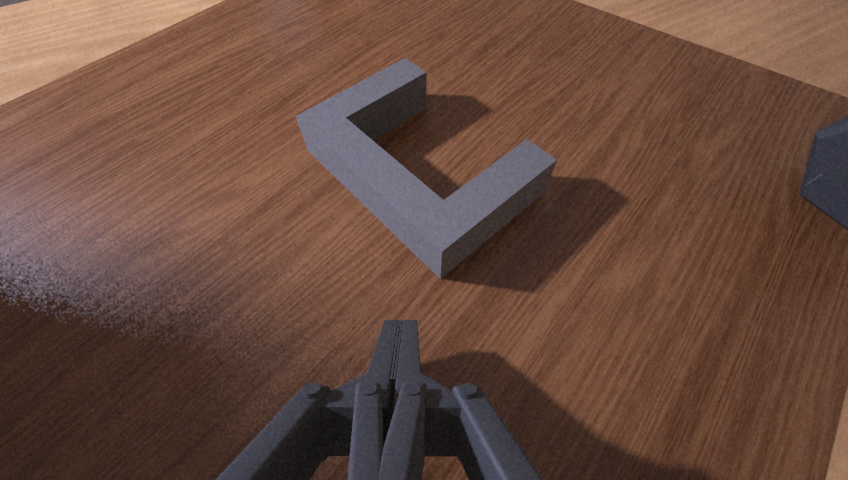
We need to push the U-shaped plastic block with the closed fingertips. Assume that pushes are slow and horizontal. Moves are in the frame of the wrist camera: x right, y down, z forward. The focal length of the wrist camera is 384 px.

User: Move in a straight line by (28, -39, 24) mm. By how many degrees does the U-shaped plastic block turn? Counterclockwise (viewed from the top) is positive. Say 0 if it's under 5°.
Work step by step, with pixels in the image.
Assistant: The push goes from (401, 339) to (468, 236).
In the image, it goes mostly up.
The center of mass is at (407, 163).
The push's line passes right of the center of mass.
Pushing up, right of the center of mass, turns it counterclockwise.
Answer: 13

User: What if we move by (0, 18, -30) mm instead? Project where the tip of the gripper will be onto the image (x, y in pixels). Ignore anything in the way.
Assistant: (395, 425)

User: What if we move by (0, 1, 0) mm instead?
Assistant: (401, 341)

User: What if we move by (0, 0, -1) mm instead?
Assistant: (400, 340)
